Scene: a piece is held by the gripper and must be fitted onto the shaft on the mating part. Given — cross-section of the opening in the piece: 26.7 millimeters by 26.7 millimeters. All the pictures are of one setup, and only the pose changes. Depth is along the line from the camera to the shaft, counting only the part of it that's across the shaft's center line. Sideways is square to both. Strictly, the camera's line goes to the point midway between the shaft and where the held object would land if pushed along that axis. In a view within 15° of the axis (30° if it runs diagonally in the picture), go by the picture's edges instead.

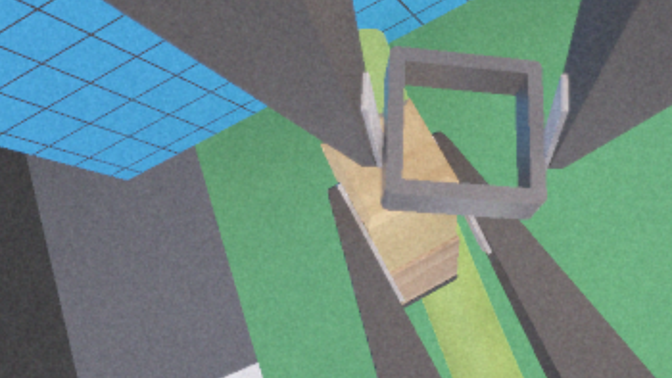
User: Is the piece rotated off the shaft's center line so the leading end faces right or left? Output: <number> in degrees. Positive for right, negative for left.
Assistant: -10.7
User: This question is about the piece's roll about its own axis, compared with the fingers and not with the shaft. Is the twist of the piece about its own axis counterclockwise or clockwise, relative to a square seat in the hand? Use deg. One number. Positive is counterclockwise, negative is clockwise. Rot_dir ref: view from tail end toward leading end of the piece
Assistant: 0.5
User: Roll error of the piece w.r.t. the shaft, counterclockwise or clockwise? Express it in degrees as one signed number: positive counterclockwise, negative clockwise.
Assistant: -30.0
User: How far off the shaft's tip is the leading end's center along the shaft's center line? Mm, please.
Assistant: 8.7 mm

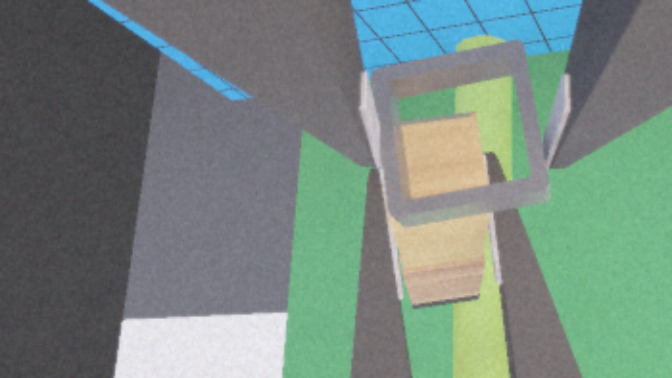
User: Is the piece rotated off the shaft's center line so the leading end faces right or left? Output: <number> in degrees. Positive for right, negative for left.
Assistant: 9.2
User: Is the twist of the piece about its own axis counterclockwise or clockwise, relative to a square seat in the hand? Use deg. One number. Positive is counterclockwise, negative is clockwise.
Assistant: 9.1
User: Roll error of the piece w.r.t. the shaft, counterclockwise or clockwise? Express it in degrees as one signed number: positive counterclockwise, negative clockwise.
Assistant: -0.1
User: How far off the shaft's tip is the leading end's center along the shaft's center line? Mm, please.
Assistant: 10.7 mm

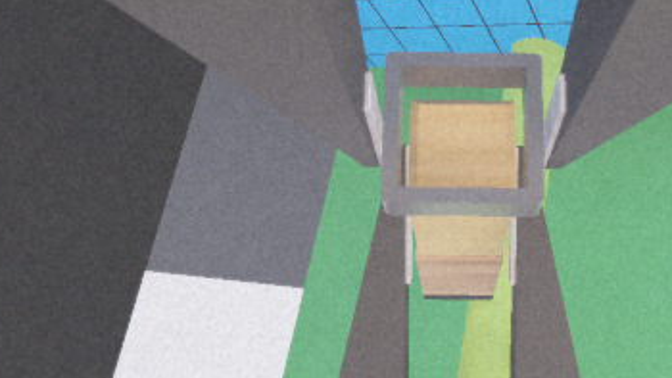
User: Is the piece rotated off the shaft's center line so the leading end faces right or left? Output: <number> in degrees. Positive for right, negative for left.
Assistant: 0.0
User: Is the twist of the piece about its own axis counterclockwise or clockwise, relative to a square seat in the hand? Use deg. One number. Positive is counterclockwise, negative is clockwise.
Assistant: 0.0
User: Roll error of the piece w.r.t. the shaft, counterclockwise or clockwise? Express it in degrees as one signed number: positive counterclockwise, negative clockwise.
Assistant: 0.0
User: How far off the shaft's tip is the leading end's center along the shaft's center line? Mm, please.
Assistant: 1.6 mm

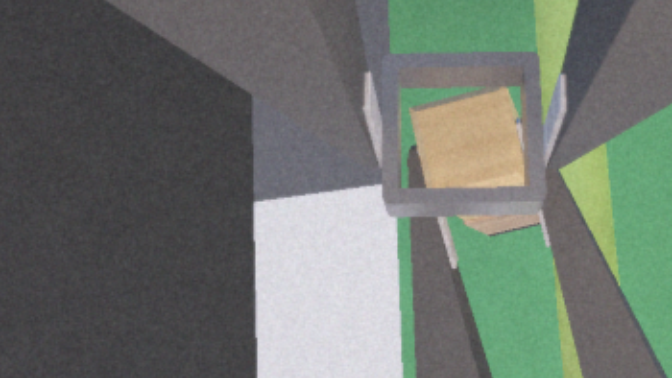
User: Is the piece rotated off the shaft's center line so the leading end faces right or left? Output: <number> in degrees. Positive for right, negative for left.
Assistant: -9.2
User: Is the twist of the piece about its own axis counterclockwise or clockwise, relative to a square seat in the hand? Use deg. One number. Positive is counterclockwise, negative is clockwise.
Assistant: 1.8
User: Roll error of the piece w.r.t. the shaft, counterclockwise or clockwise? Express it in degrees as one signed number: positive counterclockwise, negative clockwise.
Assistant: -10.6
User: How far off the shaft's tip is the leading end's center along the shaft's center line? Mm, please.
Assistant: Hard to tell when looking along the axis: about 0 to 18 mm. A look from the side would settle it.

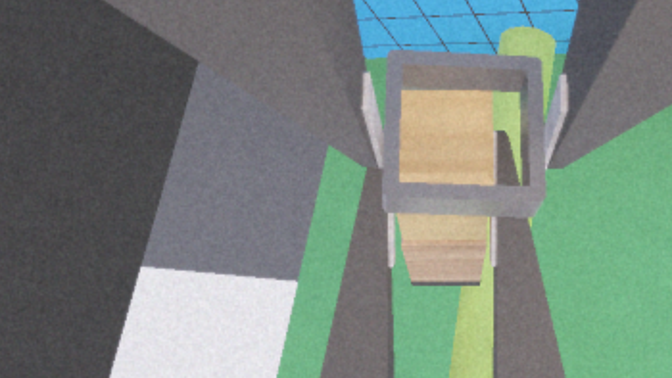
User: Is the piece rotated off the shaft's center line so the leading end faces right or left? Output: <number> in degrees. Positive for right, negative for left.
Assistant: -4.6
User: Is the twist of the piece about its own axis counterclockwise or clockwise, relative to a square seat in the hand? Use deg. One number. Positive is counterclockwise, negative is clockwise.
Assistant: 0.1
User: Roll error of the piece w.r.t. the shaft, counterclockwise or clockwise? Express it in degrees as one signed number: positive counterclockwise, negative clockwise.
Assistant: -0.9
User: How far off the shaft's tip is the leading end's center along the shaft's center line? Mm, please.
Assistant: 3.6 mm

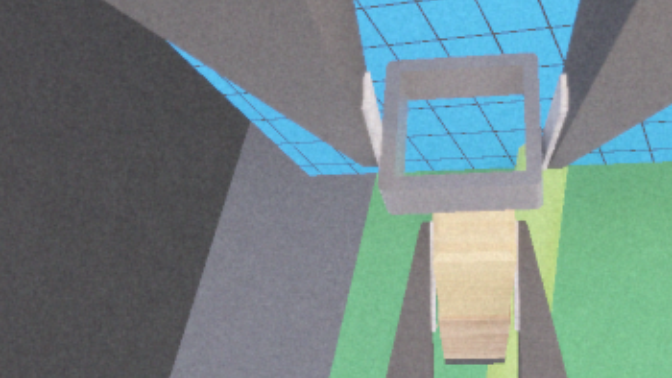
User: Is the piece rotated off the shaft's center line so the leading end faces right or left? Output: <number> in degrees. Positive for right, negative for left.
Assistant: 5.0
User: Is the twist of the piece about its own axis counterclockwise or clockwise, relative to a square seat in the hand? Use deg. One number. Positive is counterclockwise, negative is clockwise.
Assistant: -0.5
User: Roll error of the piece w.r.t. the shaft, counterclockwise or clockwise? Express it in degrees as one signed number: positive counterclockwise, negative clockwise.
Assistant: -1.0
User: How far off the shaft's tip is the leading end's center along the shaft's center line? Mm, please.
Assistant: 53.6 mm

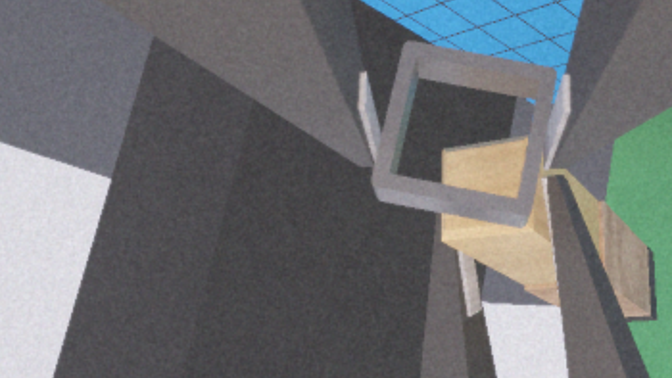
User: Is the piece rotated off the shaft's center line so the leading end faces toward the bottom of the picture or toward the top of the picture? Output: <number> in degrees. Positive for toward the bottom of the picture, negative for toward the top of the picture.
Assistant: 15.9
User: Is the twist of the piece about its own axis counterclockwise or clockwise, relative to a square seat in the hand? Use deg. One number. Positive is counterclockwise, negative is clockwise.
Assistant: -10.9
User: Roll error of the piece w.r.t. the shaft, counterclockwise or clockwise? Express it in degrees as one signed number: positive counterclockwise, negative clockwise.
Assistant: -10.9
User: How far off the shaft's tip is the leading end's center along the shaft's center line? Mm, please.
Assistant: 15.8 mm

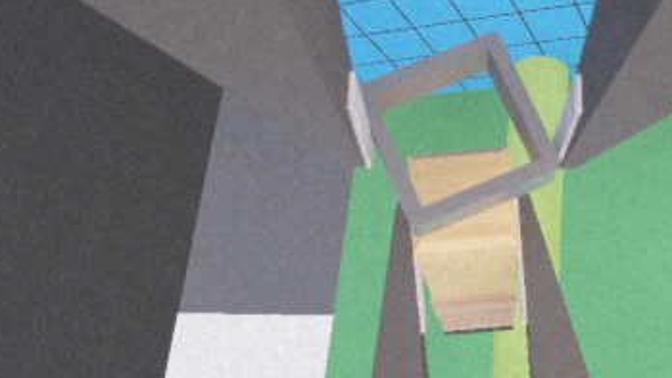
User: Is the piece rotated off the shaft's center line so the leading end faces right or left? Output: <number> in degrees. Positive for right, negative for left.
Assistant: -3.0
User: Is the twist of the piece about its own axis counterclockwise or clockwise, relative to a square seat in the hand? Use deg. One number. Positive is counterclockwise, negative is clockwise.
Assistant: 24.0
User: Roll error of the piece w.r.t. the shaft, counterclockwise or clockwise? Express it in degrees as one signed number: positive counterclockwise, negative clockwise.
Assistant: 19.1
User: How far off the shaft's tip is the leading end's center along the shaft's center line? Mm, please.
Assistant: 8.4 mm
